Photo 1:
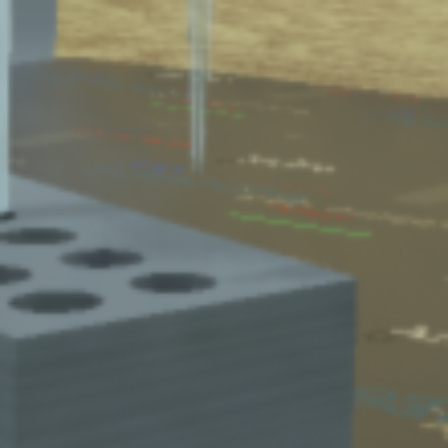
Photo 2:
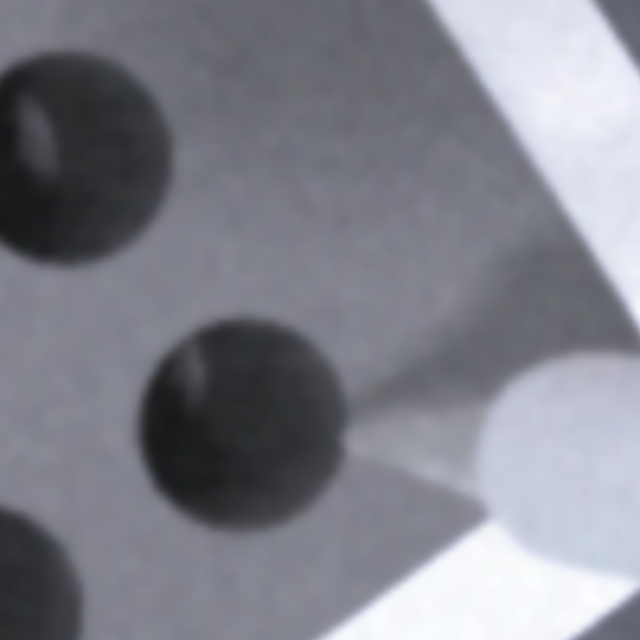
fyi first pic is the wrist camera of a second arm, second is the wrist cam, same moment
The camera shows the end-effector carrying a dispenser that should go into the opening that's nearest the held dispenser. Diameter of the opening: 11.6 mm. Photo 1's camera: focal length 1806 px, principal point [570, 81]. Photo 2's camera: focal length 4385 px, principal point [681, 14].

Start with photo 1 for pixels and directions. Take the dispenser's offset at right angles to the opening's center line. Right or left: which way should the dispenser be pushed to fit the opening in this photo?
It should be pushed to the left.

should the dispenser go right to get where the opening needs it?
no

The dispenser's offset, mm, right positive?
2.8 mm

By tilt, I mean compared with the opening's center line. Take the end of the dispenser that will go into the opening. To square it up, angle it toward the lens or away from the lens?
Away from the lens

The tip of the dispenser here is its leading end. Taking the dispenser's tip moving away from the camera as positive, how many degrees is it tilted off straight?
-2°
